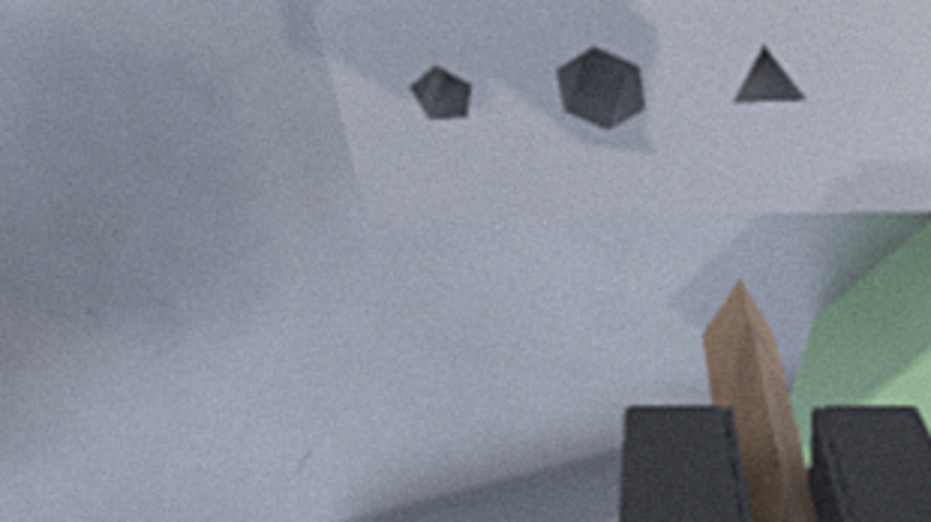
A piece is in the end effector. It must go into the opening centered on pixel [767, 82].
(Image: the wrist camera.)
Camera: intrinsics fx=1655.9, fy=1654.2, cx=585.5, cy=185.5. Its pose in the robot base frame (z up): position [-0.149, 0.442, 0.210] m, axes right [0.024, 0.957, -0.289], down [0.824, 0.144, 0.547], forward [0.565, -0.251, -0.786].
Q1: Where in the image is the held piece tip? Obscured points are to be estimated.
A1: (738, 316)

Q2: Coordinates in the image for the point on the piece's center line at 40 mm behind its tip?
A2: (775, 496)

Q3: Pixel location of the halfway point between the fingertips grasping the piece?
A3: (769, 471)

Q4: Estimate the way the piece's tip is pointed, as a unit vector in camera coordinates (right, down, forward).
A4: [0.00, -0.35, 0.94]

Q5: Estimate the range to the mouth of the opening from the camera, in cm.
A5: 21.8 cm

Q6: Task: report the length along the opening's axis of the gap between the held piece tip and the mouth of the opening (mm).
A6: 35.0 mm

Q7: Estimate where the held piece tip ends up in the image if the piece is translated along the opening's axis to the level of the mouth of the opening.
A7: (768, 157)

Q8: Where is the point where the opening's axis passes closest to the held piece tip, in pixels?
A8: (736, 235)

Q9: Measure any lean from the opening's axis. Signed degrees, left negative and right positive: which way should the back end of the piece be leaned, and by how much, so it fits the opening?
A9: -9°

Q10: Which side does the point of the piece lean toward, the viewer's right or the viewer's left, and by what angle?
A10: The viewer's left, 9°

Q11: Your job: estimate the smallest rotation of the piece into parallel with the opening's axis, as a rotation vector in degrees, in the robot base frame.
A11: [11, 13, -1]

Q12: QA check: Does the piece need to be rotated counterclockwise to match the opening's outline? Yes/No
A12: Yes

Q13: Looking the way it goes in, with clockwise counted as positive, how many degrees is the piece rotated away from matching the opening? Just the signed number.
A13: +8

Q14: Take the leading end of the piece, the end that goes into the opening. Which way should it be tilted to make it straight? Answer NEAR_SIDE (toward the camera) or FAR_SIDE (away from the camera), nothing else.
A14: NEAR_SIDE

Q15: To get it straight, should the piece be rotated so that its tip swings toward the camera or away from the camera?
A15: Toward the camera

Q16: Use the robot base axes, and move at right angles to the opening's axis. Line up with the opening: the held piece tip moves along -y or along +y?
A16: -y

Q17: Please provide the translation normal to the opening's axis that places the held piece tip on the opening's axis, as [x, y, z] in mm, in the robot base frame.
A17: [-11.5, -0.6, -0.1]

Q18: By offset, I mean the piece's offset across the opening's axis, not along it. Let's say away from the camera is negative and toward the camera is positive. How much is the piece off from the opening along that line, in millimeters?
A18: -11.4 mm

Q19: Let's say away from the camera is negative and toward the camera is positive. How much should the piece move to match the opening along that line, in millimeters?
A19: +11.4 mm

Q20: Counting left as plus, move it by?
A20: 2.0 mm

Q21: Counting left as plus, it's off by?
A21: -2.0 mm
